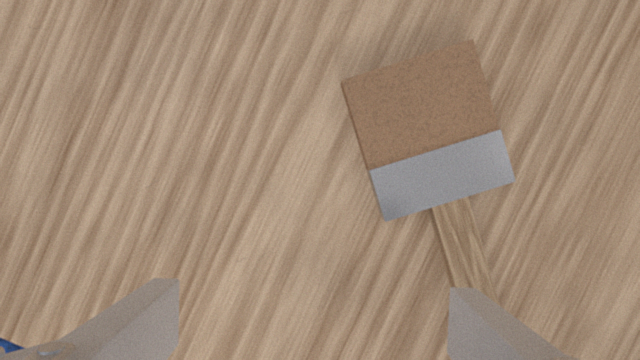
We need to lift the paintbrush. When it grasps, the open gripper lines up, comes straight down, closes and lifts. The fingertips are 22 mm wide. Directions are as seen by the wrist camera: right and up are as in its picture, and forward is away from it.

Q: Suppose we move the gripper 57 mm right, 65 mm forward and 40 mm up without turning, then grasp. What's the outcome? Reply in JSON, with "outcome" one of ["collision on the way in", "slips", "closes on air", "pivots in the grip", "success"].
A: {"outcome": "success"}

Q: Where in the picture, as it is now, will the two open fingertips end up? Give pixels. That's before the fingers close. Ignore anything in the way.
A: (341, 187) and (523, 193)

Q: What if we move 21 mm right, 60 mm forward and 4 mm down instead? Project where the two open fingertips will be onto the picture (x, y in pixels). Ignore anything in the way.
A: (265, 279) and (452, 285)

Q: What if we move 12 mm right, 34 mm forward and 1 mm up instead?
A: (236, 283) and (453, 290)

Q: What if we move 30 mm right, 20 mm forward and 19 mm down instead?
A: (276, 346) and (511, 353)

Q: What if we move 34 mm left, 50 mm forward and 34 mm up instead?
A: (141, 202) and (339, 208)

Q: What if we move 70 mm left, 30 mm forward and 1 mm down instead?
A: (30, 290) and (251, 297)

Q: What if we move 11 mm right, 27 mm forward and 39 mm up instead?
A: (231, 190) and (456, 197)

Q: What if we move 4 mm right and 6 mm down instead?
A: (191, 329) and (460, 337)
